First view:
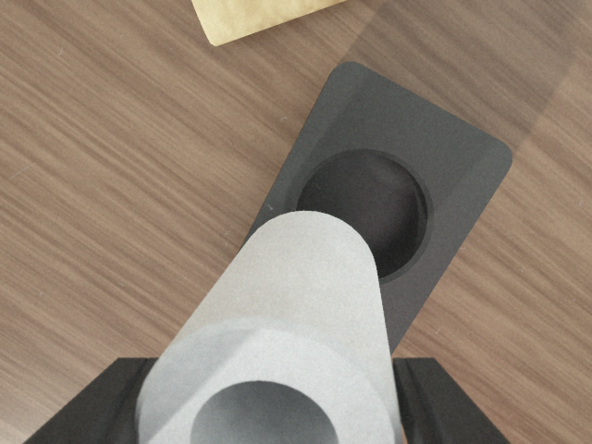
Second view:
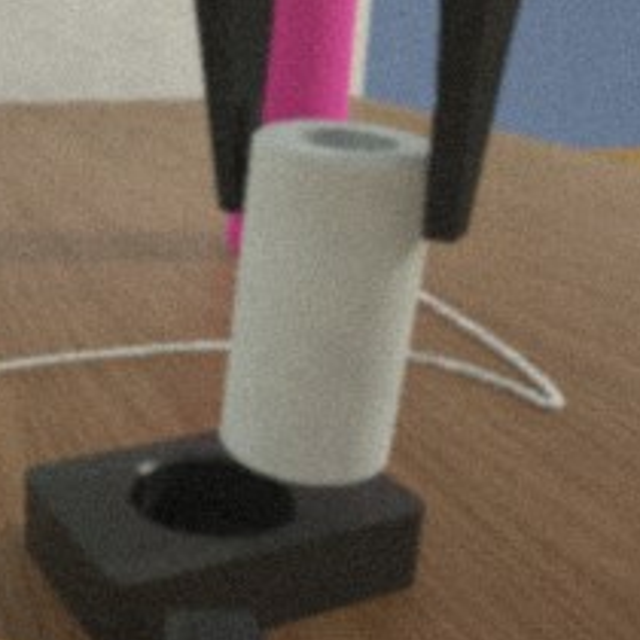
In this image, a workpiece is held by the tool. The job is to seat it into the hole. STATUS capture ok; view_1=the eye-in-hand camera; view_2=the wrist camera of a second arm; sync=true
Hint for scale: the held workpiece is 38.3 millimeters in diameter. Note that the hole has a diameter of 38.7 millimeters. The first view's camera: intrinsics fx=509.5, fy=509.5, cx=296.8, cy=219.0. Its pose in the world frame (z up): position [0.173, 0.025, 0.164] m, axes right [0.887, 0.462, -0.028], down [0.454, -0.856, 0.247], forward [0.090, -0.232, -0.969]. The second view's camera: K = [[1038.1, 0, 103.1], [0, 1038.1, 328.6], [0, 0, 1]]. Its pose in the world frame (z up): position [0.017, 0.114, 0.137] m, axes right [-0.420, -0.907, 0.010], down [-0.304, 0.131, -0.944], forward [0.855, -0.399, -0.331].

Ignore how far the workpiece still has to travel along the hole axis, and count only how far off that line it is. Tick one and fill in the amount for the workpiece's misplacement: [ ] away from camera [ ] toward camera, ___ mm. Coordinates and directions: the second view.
Away from camera, 4.3 mm
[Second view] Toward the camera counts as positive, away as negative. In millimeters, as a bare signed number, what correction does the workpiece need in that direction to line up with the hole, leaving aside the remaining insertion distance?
4.3
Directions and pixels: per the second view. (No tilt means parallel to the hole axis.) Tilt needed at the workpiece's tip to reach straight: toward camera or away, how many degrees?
Toward, 3.4°
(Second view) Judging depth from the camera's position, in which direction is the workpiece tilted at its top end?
Toward the camera's position
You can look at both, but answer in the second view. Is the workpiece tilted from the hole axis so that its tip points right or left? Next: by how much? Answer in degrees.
3.0° left
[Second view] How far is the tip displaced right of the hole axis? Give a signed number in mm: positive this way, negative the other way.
20.2
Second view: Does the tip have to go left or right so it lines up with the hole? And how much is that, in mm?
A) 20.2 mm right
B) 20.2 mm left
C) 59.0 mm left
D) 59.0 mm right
B
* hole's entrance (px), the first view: (361, 220)
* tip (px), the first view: (306, 279)
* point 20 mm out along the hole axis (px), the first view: (369, 240)
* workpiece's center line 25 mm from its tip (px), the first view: (297, 316)
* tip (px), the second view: (303, 440)
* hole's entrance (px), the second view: (212, 491)
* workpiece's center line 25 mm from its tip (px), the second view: (317, 342)
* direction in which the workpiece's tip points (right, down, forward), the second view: [-0.05, 0.92, 0.39]
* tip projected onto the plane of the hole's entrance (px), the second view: (299, 490)
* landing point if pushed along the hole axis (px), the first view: (306, 263)
